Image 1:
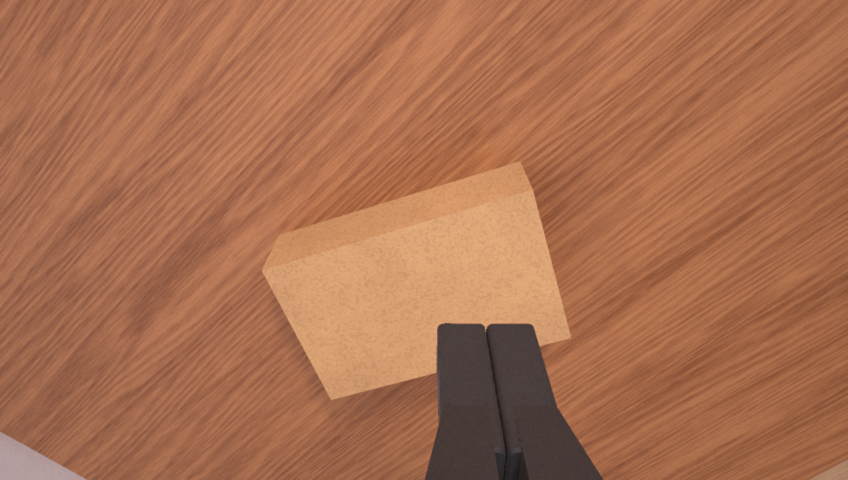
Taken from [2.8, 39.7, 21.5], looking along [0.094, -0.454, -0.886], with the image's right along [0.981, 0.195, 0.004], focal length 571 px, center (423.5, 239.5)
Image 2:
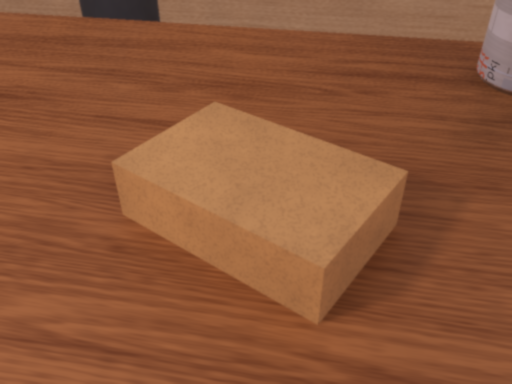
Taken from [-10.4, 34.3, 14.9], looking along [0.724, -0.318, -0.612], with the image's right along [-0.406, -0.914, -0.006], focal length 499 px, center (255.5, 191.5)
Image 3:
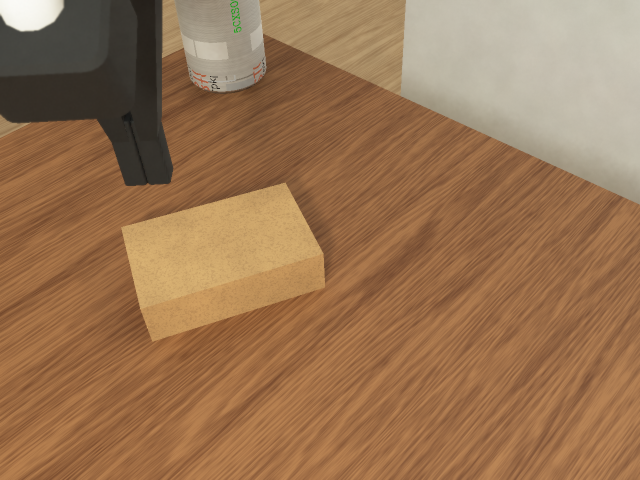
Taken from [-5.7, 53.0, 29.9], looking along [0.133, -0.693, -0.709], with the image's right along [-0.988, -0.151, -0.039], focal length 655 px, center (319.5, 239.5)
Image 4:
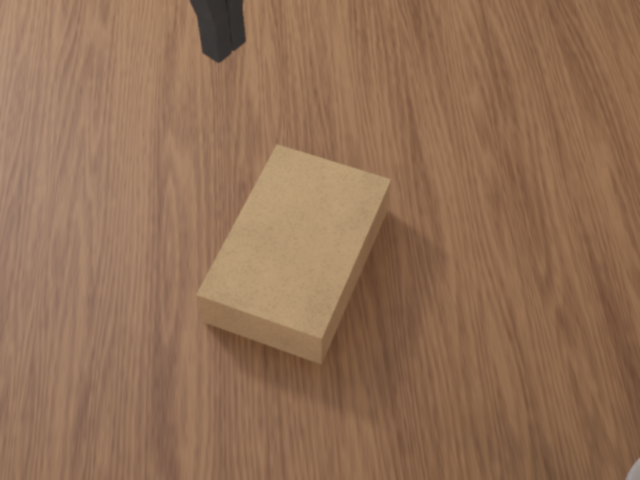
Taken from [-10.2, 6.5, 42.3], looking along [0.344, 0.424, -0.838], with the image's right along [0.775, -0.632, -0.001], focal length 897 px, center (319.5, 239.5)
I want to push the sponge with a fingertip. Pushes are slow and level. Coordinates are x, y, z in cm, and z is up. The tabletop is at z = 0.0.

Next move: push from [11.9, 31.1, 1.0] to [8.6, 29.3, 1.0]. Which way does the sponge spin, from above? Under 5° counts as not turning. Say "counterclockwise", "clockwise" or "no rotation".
no rotation
